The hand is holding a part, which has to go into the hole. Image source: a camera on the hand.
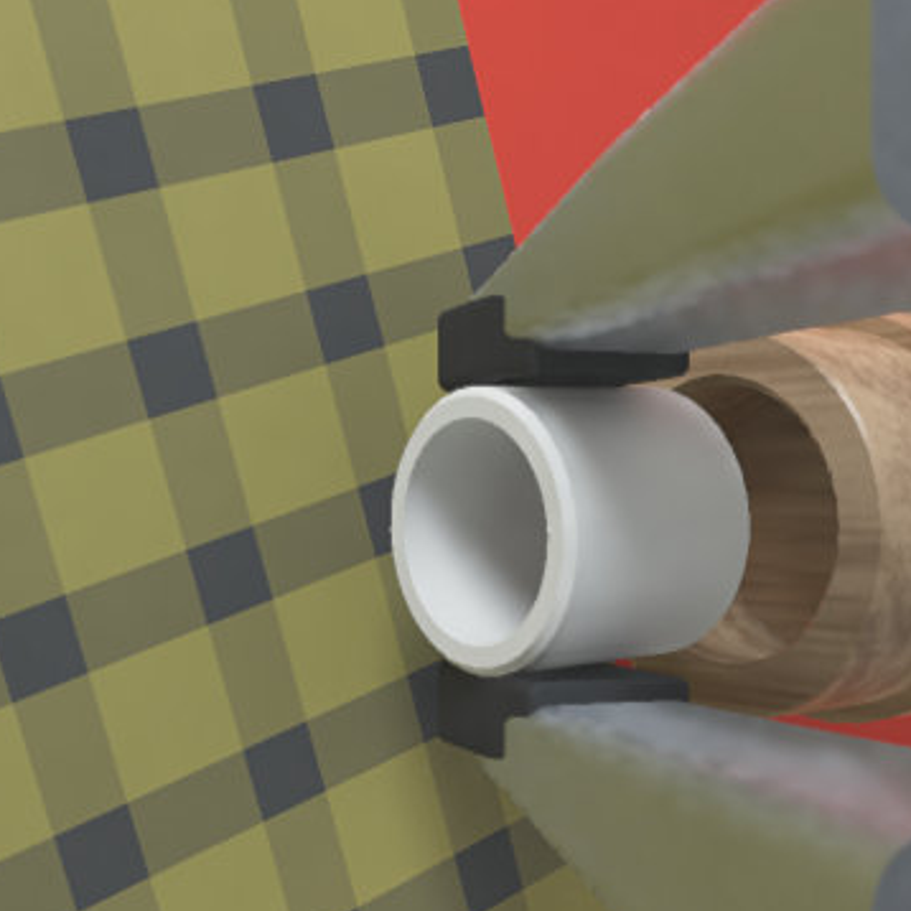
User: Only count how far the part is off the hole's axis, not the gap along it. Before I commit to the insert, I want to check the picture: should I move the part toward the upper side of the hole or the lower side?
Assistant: Move it toward the lower side in the picture.
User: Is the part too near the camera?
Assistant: No
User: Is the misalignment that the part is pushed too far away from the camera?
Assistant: Yes
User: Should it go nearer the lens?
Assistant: Yes
